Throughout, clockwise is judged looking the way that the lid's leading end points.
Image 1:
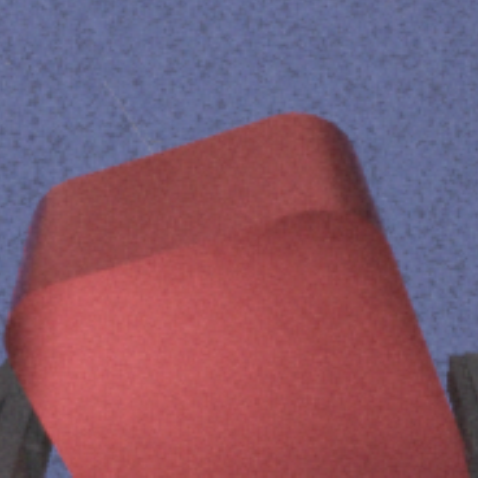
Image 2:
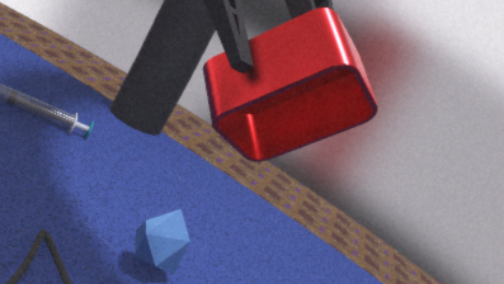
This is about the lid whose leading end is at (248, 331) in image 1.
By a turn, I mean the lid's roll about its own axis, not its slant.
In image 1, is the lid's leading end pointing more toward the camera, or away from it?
away
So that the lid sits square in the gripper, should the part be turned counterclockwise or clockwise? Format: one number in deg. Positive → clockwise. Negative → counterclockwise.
19.1
